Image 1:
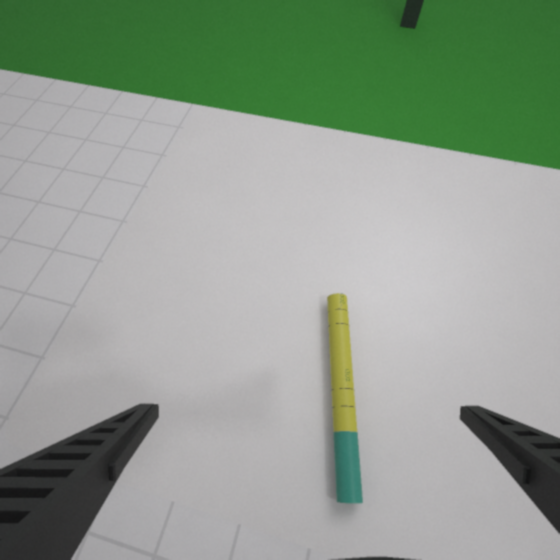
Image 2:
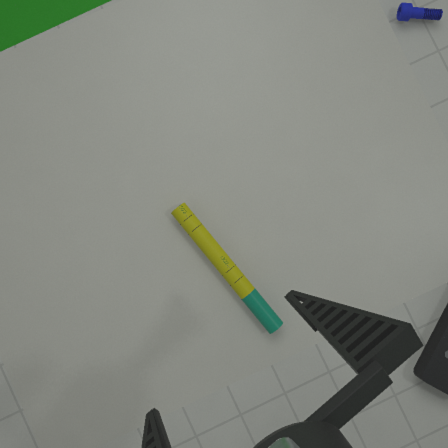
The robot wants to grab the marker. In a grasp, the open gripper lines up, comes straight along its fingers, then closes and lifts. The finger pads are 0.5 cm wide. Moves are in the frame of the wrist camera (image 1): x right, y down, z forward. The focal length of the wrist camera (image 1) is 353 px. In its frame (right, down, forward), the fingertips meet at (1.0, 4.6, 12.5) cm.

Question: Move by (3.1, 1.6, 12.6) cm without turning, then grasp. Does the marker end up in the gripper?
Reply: No.
